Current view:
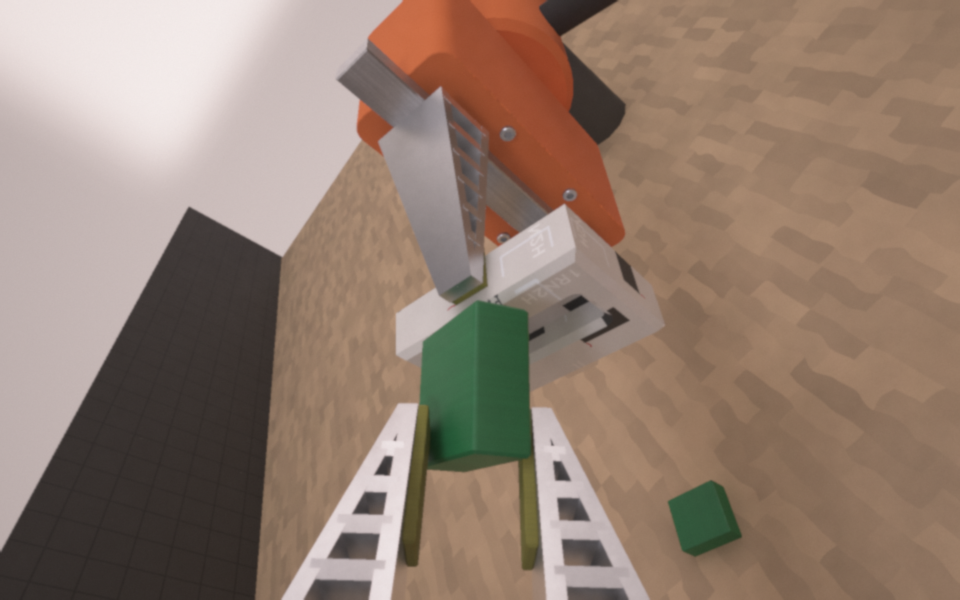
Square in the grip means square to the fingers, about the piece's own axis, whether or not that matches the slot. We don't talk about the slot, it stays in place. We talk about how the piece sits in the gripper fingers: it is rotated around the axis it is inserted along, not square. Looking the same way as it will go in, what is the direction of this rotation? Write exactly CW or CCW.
CW
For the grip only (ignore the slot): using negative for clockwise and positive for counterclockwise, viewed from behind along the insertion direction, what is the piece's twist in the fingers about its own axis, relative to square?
-26°
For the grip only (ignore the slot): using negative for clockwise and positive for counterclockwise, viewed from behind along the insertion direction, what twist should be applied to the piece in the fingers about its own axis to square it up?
26°
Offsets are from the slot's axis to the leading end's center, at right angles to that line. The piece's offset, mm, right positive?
-16.8 mm
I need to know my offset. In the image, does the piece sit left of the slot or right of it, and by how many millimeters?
Left of it, 16.8 mm
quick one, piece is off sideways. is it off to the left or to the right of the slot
to the left
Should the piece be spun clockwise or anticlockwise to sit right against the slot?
clockwise
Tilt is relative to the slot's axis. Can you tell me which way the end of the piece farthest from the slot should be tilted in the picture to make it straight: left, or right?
Right
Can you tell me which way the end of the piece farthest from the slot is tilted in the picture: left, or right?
Left
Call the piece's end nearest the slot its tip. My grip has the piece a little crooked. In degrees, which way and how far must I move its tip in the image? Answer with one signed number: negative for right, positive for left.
7°
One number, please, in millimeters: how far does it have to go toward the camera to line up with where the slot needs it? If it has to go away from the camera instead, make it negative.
-18.2 mm
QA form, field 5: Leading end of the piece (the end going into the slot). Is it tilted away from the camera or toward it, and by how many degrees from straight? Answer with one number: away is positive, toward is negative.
-15°
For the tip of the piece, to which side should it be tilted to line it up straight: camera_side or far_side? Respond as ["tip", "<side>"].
["tip", "far_side"]
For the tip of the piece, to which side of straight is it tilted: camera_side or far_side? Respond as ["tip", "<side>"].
["tip", "camera_side"]
